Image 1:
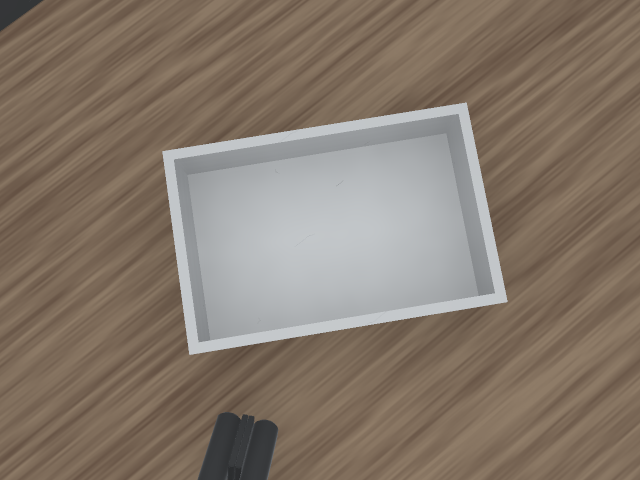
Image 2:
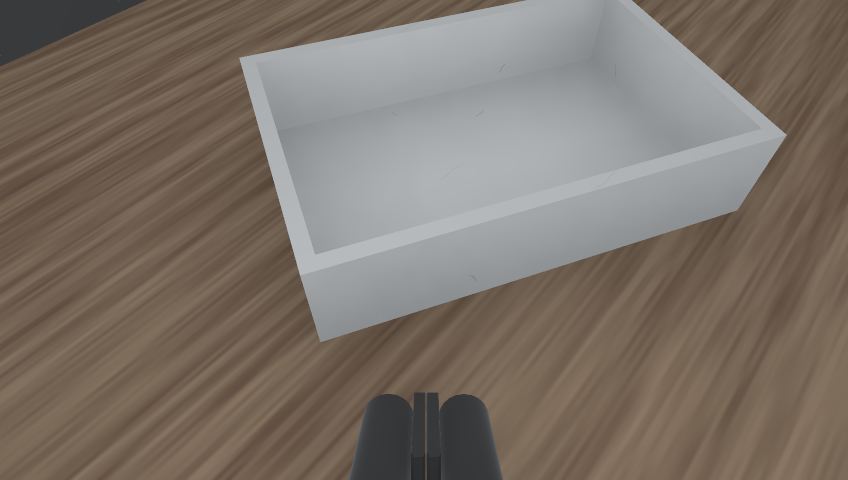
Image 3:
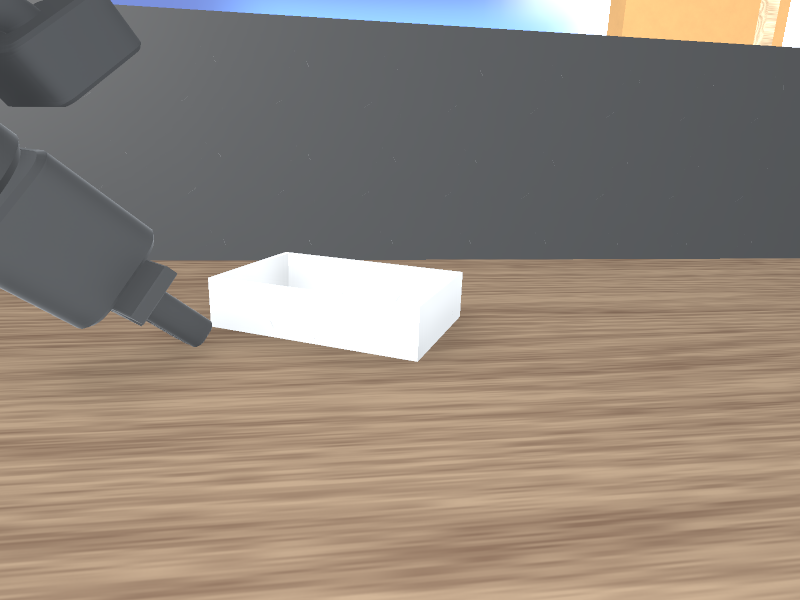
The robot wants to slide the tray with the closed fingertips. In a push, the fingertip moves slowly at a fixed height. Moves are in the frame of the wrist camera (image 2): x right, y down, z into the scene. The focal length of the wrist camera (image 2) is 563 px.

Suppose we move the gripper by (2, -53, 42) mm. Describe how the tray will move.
It slides, and turns clockwise by about 20° (seen from above).

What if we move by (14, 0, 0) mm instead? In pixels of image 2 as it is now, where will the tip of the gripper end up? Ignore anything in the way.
(496, 426)

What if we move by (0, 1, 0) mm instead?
(426, 431)
